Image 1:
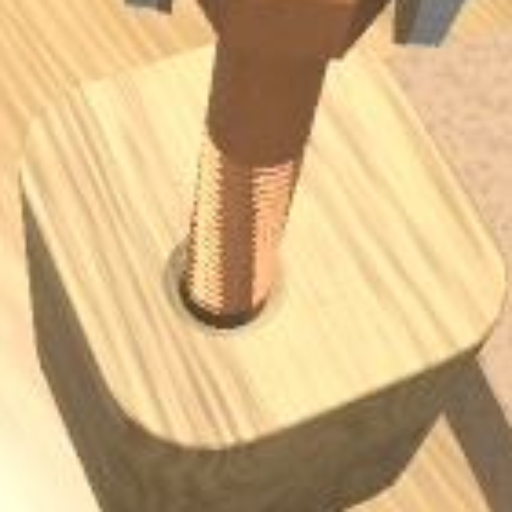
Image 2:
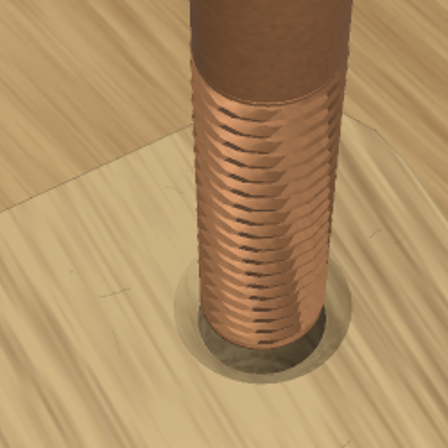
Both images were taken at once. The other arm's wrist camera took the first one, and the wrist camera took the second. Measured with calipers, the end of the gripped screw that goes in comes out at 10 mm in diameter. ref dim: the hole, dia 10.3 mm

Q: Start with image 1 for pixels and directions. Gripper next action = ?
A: It's lined up and straight, so push it straight in.
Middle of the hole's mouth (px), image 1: (225, 281)
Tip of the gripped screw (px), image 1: (226, 276)
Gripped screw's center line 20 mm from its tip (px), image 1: (246, 182)
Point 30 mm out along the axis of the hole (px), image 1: (252, 130)
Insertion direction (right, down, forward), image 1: [-0.03, 0.58, 0.81]
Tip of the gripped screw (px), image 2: (261, 298)
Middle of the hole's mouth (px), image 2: (262, 305)
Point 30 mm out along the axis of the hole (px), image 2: (274, 55)
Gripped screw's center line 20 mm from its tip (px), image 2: (266, 142)
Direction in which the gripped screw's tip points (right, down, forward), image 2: [0.10, 0.39, 0.91]
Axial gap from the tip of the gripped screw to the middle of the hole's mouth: 1 mm
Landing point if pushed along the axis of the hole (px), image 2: (261, 305)
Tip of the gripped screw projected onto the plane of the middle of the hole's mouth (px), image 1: (226, 281)
